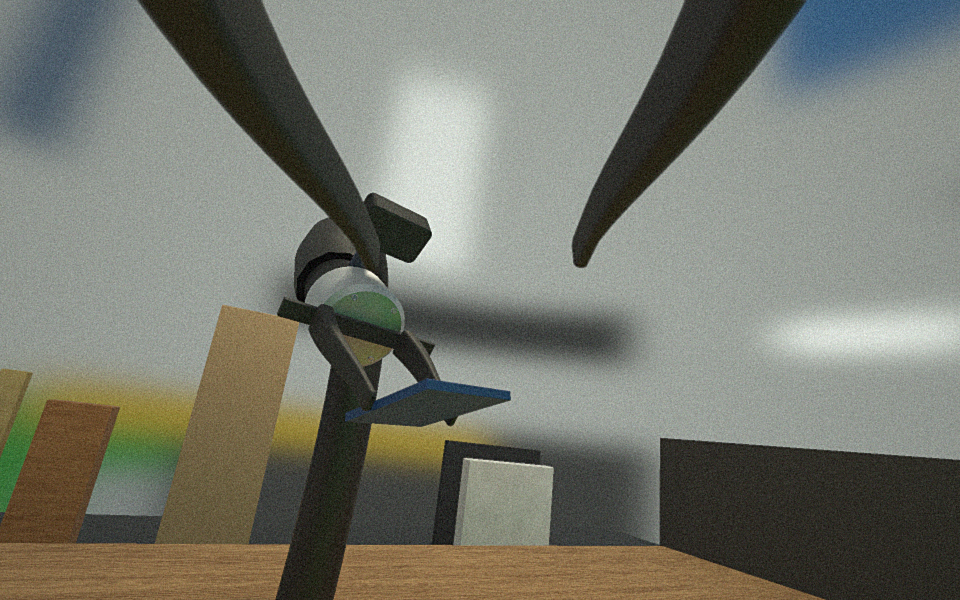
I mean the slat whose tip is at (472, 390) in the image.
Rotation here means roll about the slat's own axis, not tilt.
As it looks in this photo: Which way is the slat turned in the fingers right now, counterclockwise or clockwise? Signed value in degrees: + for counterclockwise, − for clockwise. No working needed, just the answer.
+5
